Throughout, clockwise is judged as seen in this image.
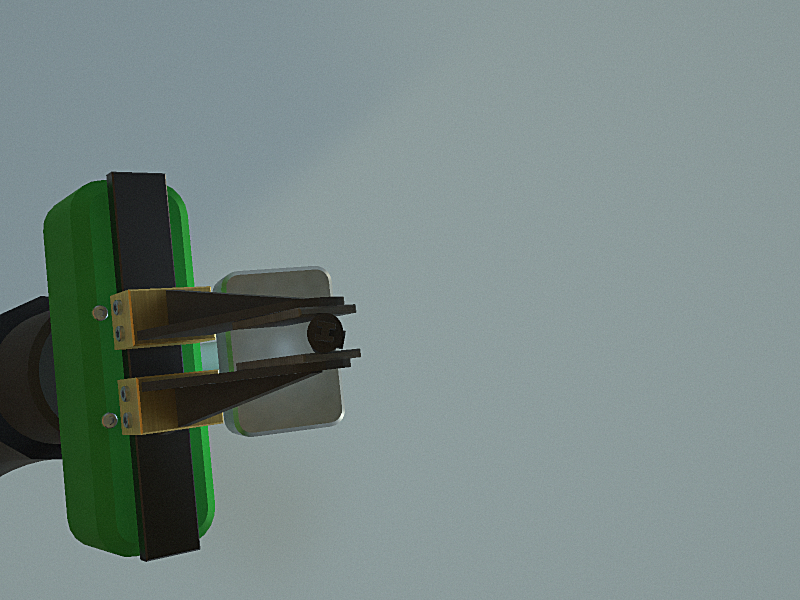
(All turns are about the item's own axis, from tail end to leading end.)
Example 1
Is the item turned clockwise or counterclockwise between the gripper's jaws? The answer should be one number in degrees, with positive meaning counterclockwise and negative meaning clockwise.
-16

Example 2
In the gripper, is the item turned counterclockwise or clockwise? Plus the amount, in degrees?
Clockwise, 16°
